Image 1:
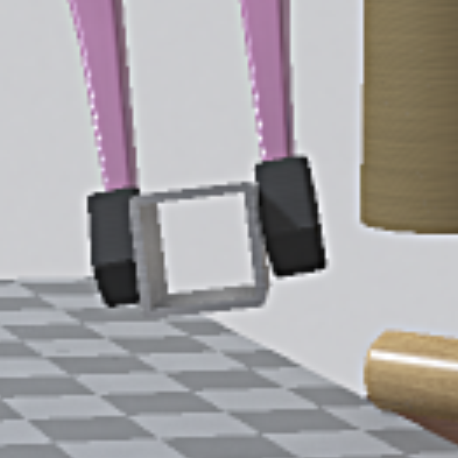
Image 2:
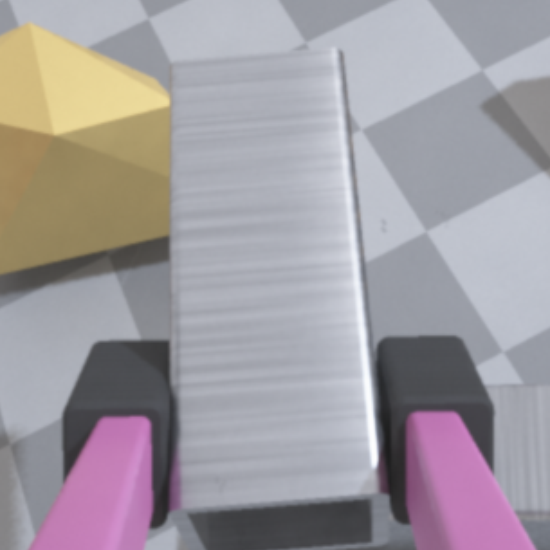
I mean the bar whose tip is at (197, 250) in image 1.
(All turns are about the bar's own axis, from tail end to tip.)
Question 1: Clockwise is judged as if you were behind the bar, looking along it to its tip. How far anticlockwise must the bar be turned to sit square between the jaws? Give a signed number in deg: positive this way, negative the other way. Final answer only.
-4

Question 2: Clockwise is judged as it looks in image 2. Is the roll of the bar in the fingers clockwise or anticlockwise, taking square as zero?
Anticlockwise

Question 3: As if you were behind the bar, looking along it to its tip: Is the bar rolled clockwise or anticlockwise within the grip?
Anticlockwise
